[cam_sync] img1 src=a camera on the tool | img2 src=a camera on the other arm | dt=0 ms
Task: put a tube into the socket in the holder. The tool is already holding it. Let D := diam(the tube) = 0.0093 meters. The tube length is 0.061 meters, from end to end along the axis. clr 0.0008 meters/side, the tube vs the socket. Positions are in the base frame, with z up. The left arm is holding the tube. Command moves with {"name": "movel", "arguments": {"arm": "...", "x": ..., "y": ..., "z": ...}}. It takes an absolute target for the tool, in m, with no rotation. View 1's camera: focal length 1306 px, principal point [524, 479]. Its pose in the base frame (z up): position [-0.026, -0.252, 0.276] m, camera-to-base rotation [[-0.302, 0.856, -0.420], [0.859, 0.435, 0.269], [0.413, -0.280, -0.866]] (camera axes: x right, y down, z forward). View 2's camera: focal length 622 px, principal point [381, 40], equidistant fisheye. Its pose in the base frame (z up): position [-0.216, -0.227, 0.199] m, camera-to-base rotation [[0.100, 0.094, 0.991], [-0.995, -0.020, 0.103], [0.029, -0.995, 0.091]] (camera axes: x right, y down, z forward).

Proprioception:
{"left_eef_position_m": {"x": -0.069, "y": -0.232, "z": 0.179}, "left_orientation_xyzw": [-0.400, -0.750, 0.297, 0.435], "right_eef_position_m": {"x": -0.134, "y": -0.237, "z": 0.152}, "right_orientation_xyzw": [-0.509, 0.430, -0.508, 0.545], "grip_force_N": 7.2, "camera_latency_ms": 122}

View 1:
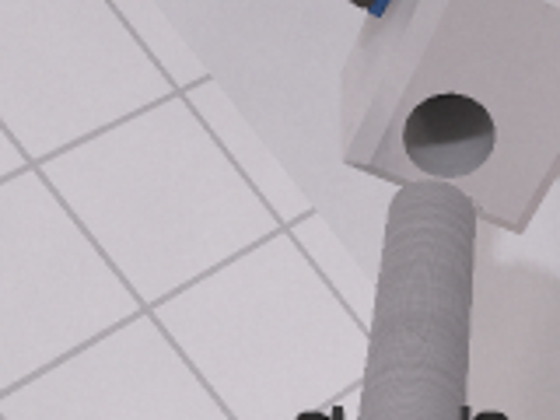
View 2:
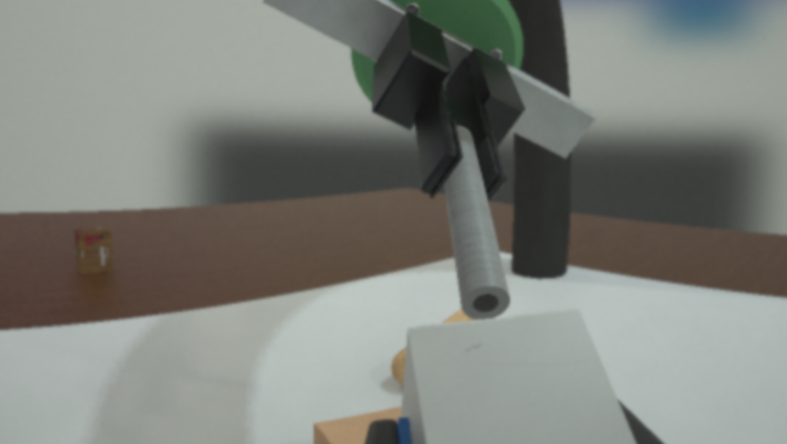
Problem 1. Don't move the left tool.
{"name": "movel", "arguments": {"arm": "left", "x": -0.069, "y": -0.232, "z": 0.179}}
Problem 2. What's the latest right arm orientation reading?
[-0.509, 0.430, -0.508, 0.545]
